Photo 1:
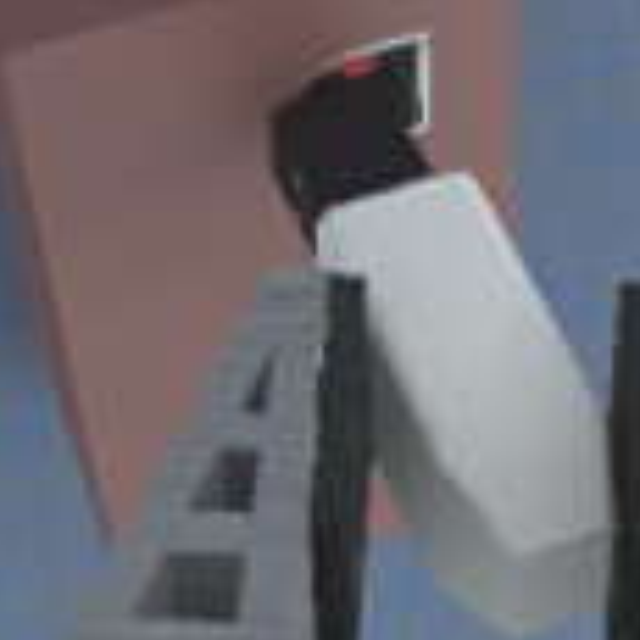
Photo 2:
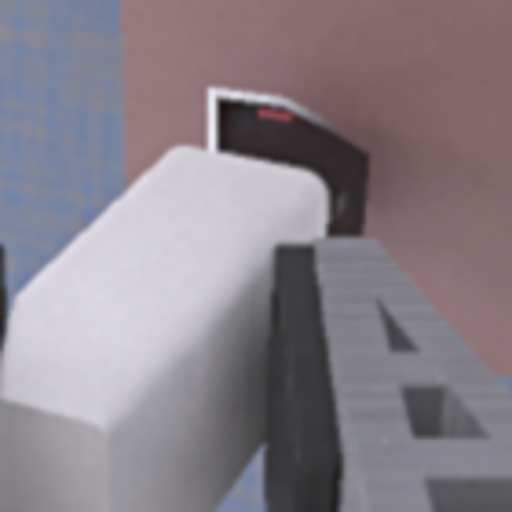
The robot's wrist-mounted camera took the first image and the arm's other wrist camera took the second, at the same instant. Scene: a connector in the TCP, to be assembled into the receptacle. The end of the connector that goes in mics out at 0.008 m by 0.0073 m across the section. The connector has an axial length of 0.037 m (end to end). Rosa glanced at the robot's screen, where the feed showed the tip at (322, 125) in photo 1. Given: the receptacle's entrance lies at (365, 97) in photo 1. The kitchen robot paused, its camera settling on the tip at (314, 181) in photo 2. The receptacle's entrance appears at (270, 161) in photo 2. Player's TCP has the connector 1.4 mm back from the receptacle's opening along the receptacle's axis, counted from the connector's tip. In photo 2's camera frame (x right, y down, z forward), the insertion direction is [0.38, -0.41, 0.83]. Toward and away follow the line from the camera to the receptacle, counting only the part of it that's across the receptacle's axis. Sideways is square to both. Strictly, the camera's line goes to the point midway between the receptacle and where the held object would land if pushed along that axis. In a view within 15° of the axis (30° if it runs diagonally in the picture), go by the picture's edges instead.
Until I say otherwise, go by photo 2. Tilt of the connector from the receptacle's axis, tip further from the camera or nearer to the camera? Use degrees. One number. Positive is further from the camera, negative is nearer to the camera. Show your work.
Tip at (314, 181)
30 mm back along its center line: (113, 413)
If it were straight, that would be at (136, 417)
The difference has a component of 11.5 px further from the camera
At about 15.25 px/mm, that's 11.5 / 15.25 = 0.8 mm
Its rear end leans asin(0.8 / 30) = 2° that way, so its tip points nearer to the camera
=> -2
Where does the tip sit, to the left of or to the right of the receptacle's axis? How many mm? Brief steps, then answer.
Tip at (314, 181), receptacle at (270, 161)
Gap along the axis ≈ 1.4 mm
Pushed straight in, it lands at (321, 172)
Its miss has a component of 46.0 px to the right
Scale that way ≈ 15.4 px/mm
Offset = 46.0 / 15.4 = 3.0 mm
=> right, 3.0 mm
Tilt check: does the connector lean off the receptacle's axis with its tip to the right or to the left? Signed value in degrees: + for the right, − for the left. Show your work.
Tip at (314, 181)
30 mm back along its center line: (113, 413)
If it were straight, that would be at (136, 417)
The difference has a component of 20.8 px to the left
At about 19.62 px/mm, that's 20.8 / 19.62 = 1.1 mm
Its rear end leans asin(1.1 / 30) = 2° that way, so its tip points to the right
=> 2
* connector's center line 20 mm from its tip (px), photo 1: (442, 355)
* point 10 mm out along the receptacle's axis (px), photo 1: (417, 208)
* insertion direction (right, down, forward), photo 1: [-0.34, -0.73, 0.58]
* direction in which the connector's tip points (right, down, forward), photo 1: [-0.38, -0.72, 0.58]
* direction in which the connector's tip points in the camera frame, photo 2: [0.42, -0.40, 0.82]
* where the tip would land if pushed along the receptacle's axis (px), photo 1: (315, 109)
